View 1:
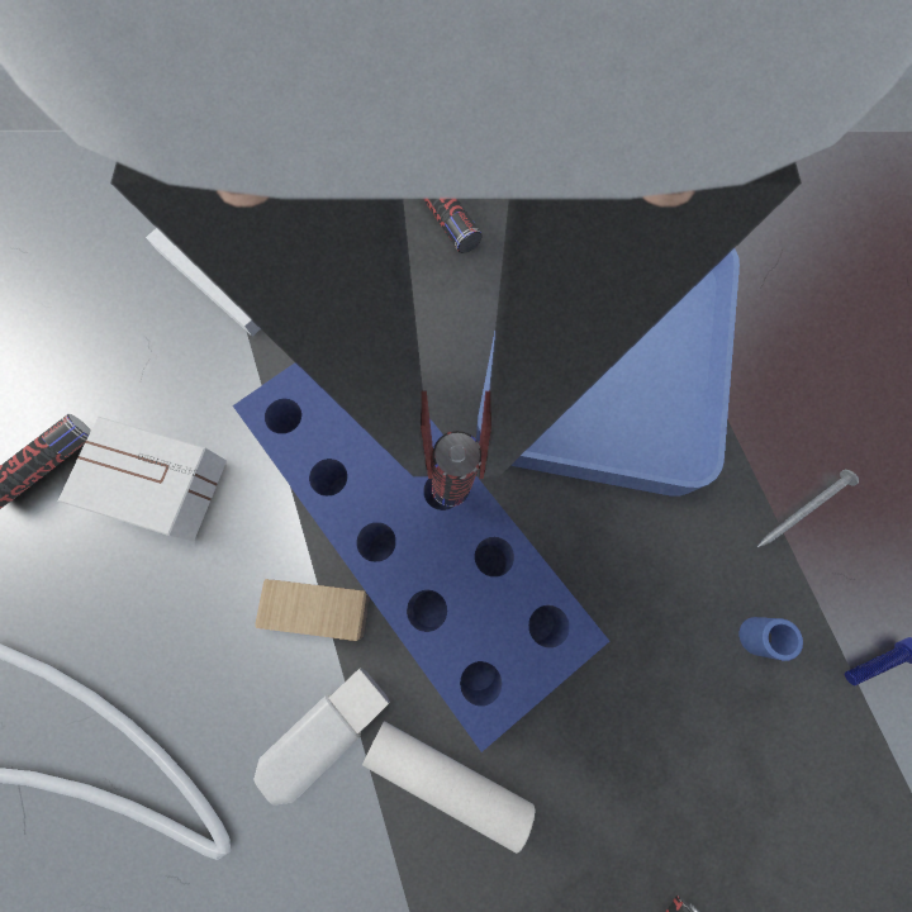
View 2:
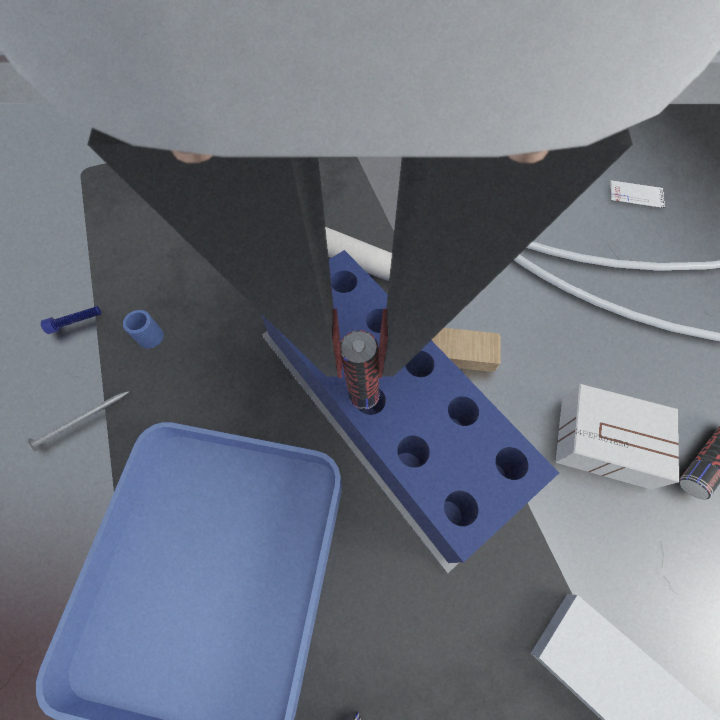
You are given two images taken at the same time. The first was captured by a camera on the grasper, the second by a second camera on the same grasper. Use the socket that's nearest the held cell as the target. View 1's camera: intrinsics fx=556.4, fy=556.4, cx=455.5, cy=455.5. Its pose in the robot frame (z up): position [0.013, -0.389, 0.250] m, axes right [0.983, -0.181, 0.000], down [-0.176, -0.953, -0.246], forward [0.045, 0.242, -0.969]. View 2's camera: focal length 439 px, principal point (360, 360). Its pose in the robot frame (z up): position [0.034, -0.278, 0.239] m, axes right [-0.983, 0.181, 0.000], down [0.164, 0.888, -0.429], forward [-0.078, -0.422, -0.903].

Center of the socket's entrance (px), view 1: (442, 491)
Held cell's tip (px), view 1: (450, 487)
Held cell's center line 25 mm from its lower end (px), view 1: (453, 473)
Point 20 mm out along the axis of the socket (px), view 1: (441, 480)
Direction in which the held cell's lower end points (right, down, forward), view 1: [-0.05, 0.25, 0.97]
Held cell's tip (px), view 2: (364, 395)
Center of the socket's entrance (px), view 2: (370, 400)
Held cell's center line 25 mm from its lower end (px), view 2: (361, 374)
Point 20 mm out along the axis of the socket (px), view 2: (371, 384)
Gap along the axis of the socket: 6.6 mm
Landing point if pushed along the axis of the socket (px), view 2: (363, 400)
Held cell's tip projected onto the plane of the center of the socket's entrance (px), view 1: (451, 491)
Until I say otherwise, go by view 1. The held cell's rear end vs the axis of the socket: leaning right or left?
Right
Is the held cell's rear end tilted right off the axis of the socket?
Yes
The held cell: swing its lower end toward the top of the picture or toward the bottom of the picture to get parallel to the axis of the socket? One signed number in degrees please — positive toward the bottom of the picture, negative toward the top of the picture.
0
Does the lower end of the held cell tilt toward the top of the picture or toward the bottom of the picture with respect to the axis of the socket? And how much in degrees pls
0°
